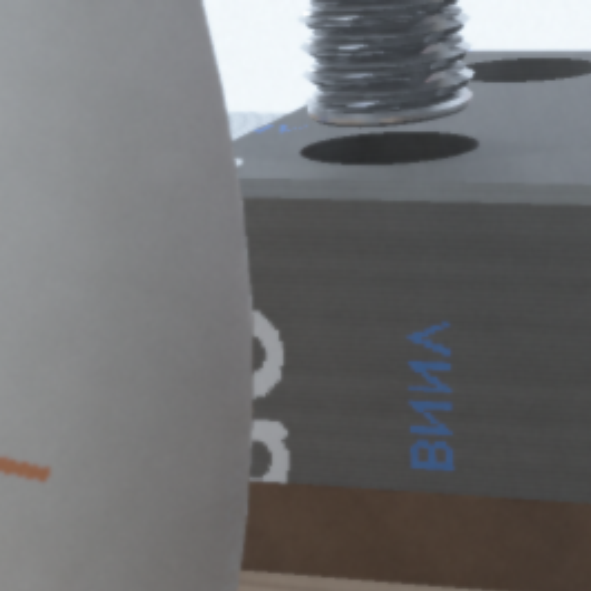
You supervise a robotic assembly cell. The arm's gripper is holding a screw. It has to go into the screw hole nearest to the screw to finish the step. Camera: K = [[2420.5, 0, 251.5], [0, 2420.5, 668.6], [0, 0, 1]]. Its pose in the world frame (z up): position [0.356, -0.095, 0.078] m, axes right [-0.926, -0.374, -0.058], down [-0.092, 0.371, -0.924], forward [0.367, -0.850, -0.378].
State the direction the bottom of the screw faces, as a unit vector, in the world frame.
[-0.03, -0.04, -1.00]

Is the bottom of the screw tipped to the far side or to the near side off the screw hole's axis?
far side

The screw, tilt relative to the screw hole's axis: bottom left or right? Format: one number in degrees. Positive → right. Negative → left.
2

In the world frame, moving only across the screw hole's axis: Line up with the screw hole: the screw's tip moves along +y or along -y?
+y

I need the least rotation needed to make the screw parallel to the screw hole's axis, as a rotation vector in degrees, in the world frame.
[2, -2, 0]

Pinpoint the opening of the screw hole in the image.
(389, 147)

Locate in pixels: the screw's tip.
(390, 110)

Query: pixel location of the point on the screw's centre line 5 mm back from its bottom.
(386, 56)

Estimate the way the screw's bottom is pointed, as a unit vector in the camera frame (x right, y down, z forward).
[0.10, 0.91, 0.40]

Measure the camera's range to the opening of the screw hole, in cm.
23.1 cm

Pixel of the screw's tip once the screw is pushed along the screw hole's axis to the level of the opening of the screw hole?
(391, 144)
